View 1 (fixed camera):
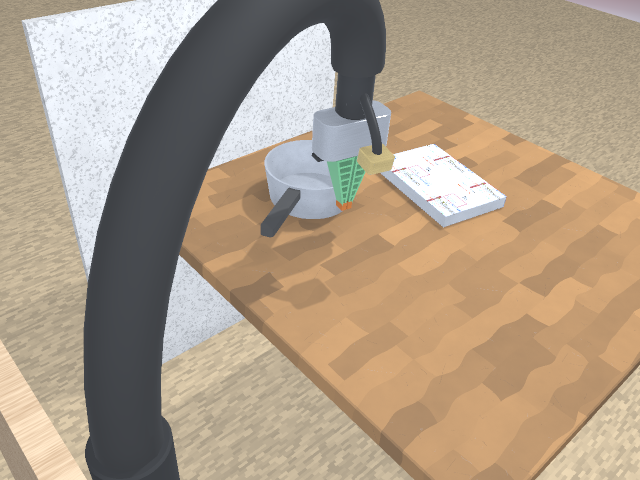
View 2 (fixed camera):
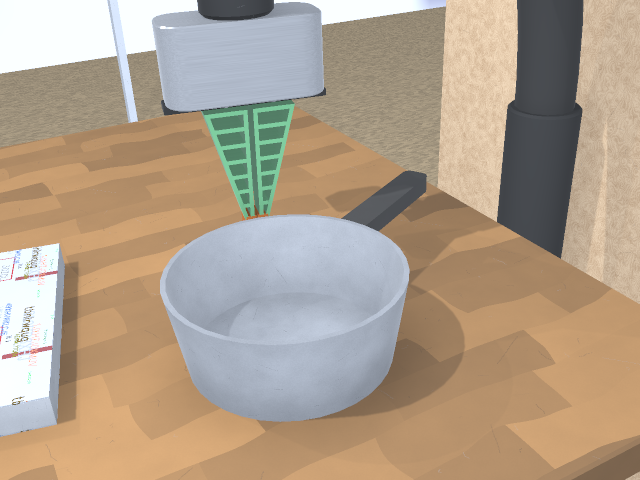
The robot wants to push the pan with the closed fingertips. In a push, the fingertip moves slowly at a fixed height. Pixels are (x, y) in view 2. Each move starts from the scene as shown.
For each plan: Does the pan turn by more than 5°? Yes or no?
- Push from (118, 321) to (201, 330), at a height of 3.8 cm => Yes
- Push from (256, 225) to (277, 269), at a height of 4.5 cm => No
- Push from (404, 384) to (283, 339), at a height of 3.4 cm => Yes
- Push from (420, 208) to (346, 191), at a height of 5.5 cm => Yes
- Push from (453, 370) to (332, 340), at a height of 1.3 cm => No
